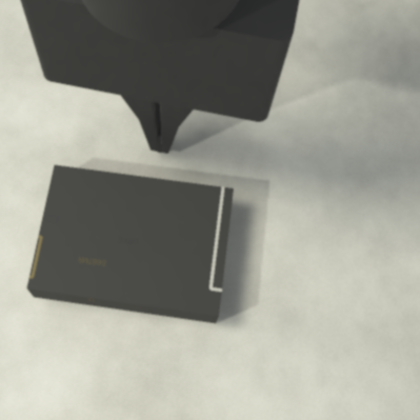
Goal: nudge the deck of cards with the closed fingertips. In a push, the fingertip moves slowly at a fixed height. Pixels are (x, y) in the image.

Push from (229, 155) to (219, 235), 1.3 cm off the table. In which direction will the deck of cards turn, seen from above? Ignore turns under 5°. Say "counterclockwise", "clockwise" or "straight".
clockwise
